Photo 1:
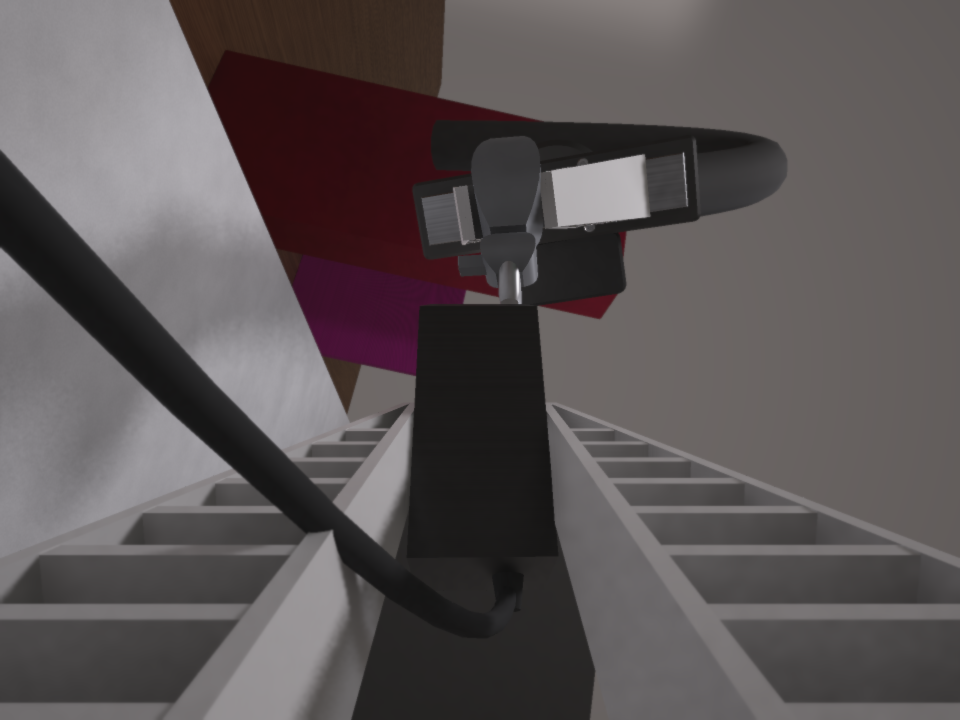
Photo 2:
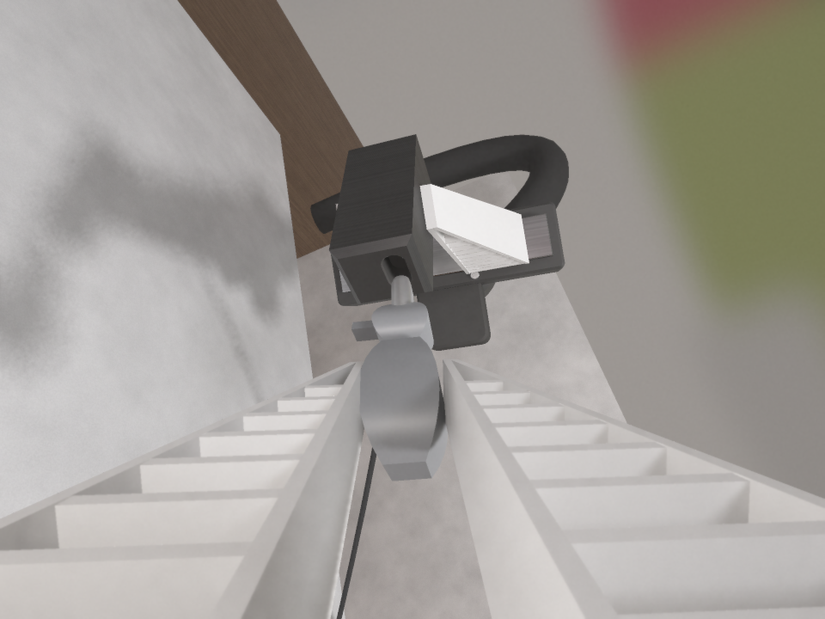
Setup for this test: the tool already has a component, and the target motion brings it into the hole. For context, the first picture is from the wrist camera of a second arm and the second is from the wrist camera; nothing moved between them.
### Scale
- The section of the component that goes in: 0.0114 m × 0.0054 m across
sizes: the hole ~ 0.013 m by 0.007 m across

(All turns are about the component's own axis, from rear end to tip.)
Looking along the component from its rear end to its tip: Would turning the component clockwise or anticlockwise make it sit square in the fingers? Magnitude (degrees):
Clockwise, 8 deg
